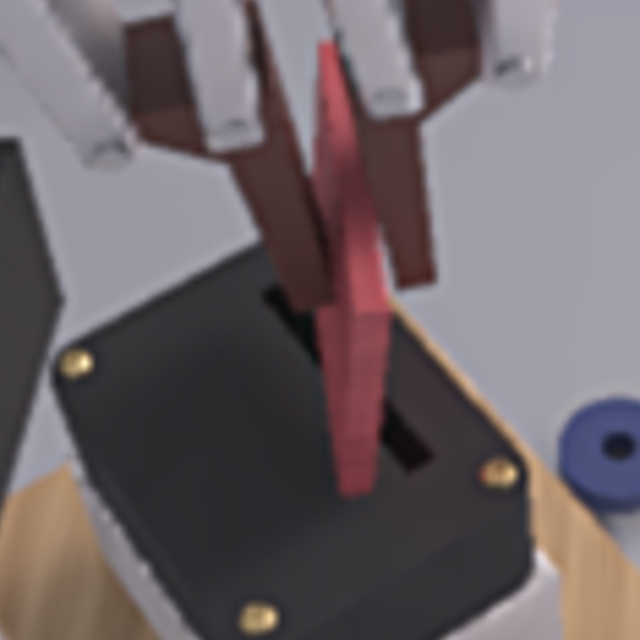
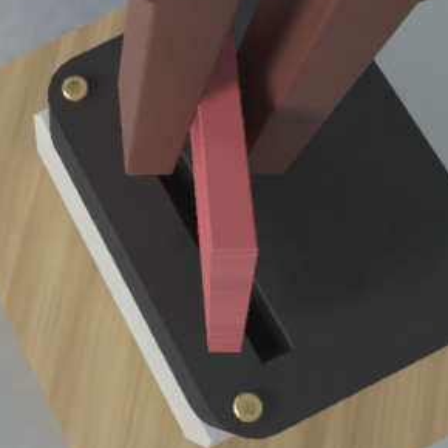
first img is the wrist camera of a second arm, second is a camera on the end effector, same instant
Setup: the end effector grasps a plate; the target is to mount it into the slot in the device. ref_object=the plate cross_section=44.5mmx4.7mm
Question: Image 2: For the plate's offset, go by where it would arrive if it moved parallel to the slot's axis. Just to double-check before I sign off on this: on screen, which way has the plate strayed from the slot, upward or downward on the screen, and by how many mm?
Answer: Upward, 2.0 mm
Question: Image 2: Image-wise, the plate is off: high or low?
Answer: High
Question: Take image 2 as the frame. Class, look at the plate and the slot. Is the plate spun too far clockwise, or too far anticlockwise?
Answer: clockwise
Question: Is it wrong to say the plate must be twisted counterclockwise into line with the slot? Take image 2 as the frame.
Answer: No
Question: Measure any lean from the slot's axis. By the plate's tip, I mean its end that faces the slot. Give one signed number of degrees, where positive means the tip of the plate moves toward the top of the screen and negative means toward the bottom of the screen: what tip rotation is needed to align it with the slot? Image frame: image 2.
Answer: 10
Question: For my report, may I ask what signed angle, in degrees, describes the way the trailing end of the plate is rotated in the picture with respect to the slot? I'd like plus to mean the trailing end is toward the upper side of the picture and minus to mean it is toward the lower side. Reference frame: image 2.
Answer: +10°
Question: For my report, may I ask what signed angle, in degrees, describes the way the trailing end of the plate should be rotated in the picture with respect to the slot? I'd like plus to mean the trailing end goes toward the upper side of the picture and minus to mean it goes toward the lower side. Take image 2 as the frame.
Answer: -10°
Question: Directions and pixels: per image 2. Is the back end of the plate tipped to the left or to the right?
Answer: left
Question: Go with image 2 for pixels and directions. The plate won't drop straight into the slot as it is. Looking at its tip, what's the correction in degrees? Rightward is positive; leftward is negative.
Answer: -7°
